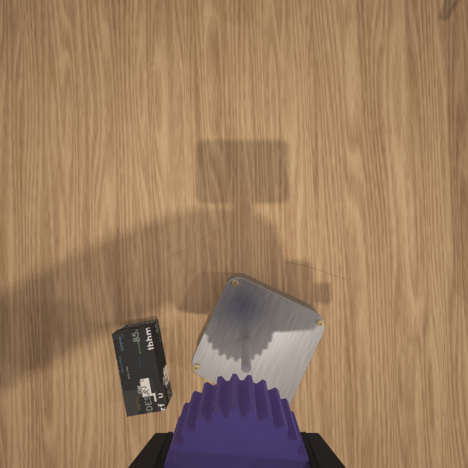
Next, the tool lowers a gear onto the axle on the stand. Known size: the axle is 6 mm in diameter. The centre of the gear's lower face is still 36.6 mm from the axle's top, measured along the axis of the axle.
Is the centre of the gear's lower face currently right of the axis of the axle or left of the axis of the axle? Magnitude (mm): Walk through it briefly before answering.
Leading end at [237, 434], axle at [246, 367]
Gap along the axis ≈ 36.6 mm
Pushed straight on, it lands at [239, 370]
Its miss has a component of 6.4 px left
Scale that way ≈ 1.73 px/mm
Offset = 6.4 / 1.73 = 3.7 mm
=> left, 3.7 mm

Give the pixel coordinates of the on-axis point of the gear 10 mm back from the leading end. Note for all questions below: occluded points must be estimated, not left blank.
[237, 464]

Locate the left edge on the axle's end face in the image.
[241, 367]

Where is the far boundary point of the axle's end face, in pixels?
[246, 372]

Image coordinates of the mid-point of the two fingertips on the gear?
[236, 441]

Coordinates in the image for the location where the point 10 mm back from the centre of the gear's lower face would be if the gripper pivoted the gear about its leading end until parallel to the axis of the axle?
[235, 464]

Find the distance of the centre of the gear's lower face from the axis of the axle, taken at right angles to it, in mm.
4.0 mm

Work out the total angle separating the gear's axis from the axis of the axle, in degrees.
3°
